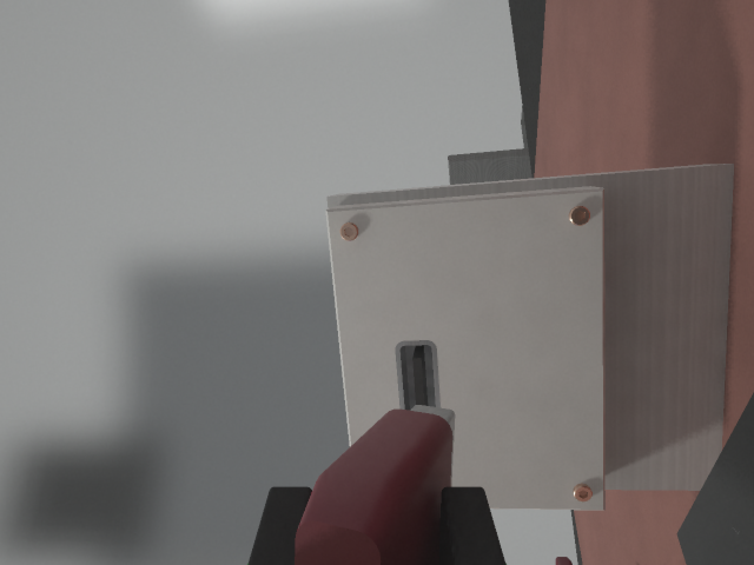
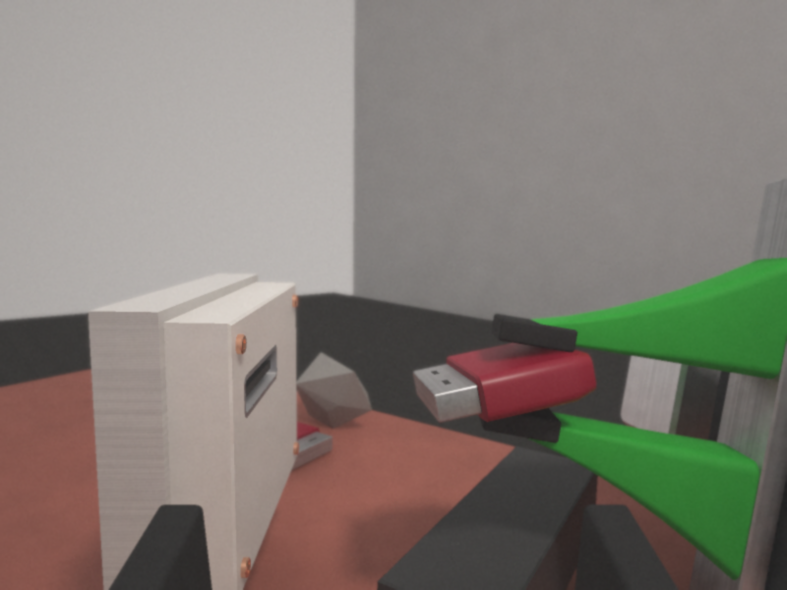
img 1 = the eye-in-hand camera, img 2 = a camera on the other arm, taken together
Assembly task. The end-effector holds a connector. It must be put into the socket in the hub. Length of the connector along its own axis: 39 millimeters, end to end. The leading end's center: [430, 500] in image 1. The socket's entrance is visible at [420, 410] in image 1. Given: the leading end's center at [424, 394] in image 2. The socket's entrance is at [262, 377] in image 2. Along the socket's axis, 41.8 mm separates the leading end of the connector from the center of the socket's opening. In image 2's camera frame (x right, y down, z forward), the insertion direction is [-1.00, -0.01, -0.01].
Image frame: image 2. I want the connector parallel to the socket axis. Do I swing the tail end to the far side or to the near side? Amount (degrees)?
near side, 4°
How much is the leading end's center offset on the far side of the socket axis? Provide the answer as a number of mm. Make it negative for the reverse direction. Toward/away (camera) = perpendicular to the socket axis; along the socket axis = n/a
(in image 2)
+4
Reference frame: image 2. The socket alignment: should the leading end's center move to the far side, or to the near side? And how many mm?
near side, 4 mm
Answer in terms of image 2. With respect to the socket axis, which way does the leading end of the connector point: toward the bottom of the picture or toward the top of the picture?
down
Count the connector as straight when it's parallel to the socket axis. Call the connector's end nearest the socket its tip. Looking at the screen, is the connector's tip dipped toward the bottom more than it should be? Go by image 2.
Yes
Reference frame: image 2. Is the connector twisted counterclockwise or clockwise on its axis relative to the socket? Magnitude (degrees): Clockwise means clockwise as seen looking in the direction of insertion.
clockwise, 5°
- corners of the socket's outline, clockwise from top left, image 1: [399, 345], [431, 344], [440, 471], [409, 471]
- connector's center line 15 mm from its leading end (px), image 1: [403, 548]
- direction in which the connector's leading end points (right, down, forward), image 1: [0.34, -0.08, 0.94]
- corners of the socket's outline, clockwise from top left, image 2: [275, 348], [276, 374], [245, 414], [245, 381]
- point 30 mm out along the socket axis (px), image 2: [379, 378]
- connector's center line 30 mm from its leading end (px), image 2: [532, 370]
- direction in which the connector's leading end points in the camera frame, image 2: [-0.97, 0.19, -0.11]
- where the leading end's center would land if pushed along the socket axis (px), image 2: [265, 392]
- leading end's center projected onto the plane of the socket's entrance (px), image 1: [439, 399]
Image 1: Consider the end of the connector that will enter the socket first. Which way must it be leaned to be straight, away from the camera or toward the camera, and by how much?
Toward the camera, 6°
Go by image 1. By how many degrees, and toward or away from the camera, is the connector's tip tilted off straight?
6 degrees, away from the camera.
